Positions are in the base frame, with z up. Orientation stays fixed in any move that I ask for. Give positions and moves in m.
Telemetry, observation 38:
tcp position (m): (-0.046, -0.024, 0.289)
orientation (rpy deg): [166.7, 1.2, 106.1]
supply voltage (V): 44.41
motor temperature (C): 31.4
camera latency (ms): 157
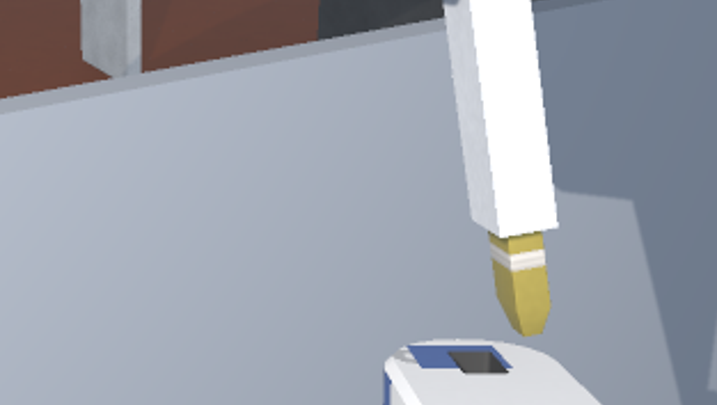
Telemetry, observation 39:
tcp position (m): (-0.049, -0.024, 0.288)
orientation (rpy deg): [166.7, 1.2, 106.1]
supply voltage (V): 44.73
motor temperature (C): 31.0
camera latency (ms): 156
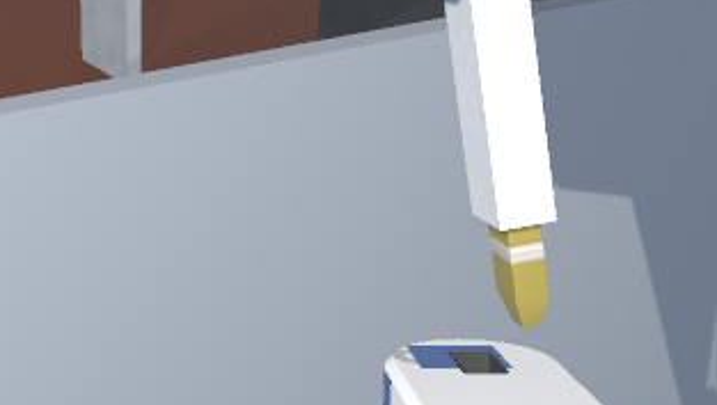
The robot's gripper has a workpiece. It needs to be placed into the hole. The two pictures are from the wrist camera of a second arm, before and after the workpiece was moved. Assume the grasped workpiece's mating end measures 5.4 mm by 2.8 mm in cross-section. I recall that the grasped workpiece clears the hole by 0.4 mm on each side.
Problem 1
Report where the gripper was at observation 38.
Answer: (-0.046, -0.024, 0.289)

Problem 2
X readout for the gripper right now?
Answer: -0.049
